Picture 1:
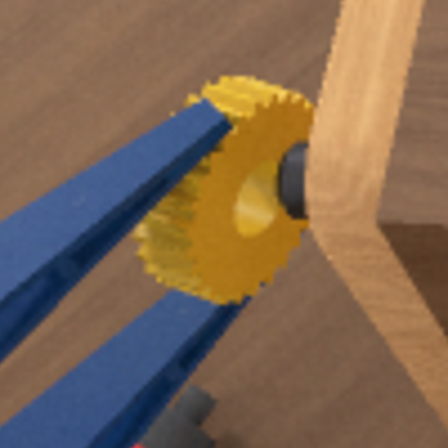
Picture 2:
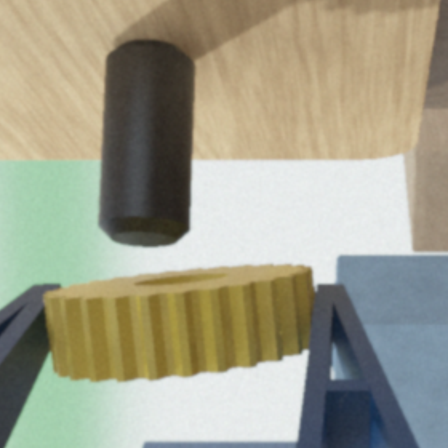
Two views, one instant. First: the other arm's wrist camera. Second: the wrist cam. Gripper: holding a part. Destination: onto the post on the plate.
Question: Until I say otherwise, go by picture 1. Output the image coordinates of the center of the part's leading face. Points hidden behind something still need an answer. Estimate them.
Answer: (260, 198)

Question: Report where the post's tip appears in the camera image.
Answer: (286, 178)

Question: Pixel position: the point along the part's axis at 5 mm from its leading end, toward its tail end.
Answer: (234, 188)

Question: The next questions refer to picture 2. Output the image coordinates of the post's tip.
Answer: (144, 240)

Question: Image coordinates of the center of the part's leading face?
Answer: (181, 279)

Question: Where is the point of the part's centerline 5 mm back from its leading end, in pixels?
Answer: (185, 318)

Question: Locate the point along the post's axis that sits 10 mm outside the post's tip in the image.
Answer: (141, 316)

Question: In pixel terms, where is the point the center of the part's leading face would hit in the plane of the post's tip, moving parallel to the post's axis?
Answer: (182, 238)

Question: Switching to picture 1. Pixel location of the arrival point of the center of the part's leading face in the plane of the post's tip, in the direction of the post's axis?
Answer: (294, 199)

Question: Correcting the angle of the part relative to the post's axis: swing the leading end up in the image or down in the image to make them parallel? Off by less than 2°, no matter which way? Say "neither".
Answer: Up

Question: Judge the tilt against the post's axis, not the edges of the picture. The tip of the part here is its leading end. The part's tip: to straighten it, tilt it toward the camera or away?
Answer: Away, by 11.9°.

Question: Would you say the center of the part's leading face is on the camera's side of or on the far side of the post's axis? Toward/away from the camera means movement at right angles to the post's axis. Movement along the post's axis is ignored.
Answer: Far side

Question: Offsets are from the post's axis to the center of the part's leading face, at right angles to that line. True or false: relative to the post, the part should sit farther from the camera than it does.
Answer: False
